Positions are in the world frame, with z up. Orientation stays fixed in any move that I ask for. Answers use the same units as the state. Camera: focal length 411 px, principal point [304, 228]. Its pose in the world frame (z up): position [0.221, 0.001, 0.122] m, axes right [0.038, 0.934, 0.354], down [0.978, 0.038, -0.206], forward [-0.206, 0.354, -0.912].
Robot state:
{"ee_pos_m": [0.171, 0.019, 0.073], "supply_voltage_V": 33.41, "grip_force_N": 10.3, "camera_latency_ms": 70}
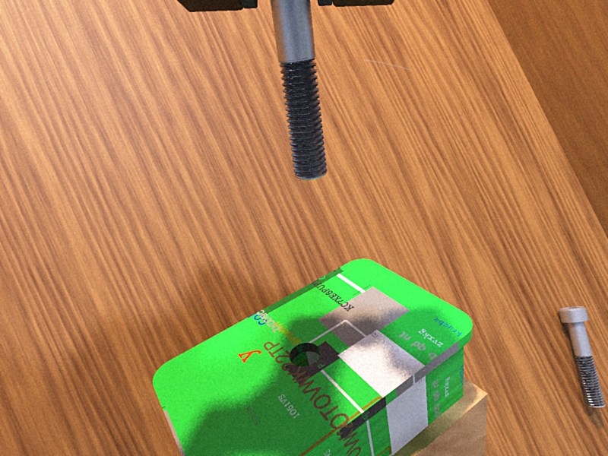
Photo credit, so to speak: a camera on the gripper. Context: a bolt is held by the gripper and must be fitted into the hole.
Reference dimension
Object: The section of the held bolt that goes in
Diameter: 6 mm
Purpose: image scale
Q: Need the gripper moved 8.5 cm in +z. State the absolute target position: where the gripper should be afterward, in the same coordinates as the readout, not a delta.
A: [0.171, 0.019, 0.158]
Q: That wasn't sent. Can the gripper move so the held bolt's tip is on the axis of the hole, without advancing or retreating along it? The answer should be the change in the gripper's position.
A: [0.003, -0.008, -0.002]
